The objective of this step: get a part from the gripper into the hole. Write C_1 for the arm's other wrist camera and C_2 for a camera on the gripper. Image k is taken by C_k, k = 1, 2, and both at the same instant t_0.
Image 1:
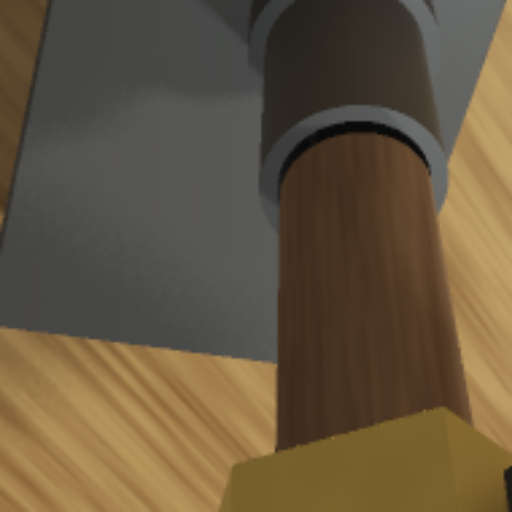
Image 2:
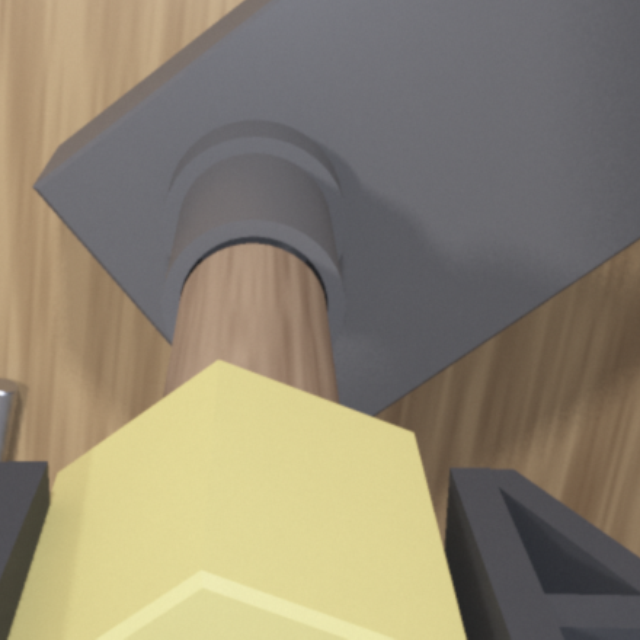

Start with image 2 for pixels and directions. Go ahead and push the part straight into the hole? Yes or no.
Yes. It's lined up and straight, so push it straight in.
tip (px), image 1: (356, 196)
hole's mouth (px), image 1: (354, 185)
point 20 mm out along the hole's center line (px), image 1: (365, 334)
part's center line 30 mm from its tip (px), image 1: (376, 450)
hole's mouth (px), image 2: (253, 306)
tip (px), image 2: (252, 312)
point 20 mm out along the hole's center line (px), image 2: (252, 399)
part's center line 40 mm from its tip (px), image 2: (247, 552)
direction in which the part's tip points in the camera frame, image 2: [0.02, -0.31, 0.95]
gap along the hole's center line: 0.0018 m
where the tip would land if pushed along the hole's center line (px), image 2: (252, 305)
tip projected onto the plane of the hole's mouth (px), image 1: (355, 185)
